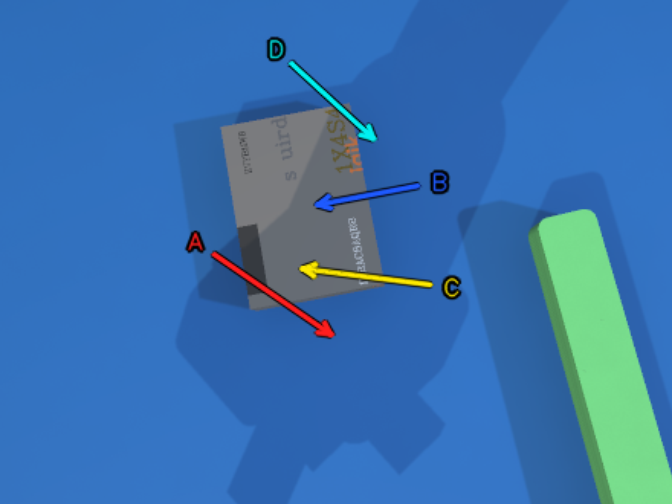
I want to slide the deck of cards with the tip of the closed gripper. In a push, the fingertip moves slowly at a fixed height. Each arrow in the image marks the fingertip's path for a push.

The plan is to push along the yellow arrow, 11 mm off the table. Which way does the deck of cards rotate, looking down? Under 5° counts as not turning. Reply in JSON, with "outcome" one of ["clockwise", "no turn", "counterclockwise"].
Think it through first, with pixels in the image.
The push goes from (430, 284) to (302, 268).
In the image, it goes mostly left.
The center of mass is at (303, 207).
The push's line passes below the center of mass.
Pushing left, below the center of mass, turns it clockwise.
Answer: {"outcome": "clockwise"}
